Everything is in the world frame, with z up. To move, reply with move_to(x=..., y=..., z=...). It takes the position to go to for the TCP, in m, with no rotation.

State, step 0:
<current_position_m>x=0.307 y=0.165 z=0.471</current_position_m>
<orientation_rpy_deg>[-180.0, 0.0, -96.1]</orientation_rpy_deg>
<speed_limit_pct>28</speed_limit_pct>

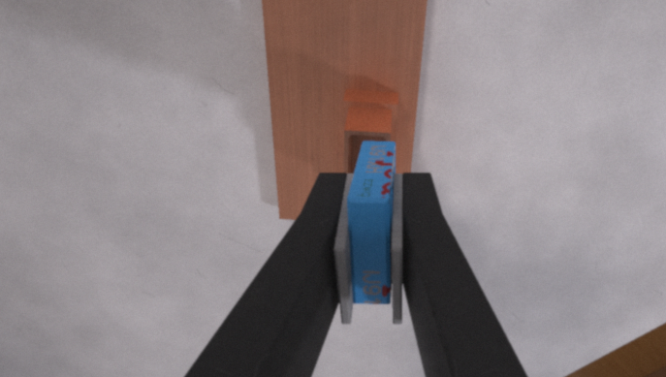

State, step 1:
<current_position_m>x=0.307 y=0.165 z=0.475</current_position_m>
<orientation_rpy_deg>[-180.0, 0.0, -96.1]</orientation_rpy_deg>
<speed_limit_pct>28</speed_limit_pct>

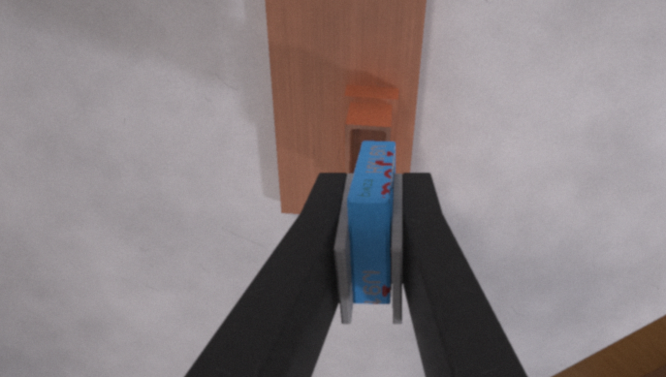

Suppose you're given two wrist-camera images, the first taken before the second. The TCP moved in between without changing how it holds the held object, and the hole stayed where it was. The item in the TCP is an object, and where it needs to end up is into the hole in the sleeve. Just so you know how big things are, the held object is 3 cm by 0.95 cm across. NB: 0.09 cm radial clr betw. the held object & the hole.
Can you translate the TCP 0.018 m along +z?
move_to(x=0.307, y=0.165, z=0.493)
